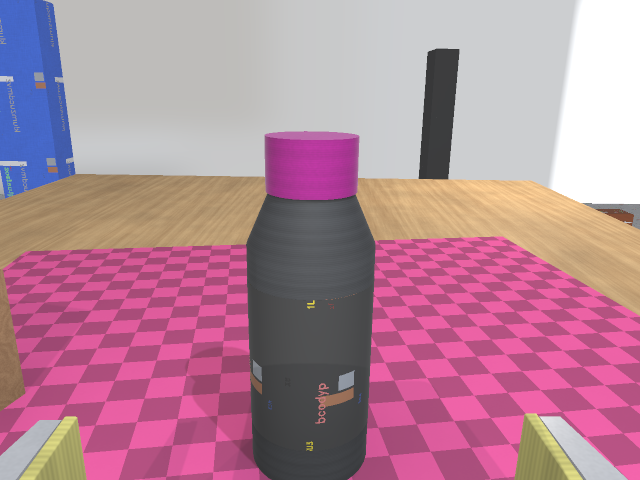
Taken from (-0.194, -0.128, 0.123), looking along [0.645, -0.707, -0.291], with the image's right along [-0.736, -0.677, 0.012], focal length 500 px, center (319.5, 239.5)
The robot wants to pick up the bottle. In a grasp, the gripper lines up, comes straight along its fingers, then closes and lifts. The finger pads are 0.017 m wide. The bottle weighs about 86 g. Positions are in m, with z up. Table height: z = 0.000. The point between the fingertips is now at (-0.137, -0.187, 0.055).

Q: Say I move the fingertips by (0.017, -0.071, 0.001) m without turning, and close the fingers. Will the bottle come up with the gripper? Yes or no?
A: No

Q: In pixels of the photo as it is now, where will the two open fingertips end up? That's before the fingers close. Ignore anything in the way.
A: (285, 309) and (552, 309)

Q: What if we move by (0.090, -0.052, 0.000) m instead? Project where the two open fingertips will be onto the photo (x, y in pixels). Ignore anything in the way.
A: (120, 270) and (343, 271)

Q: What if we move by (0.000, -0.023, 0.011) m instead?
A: (182, 359) and (564, 357)
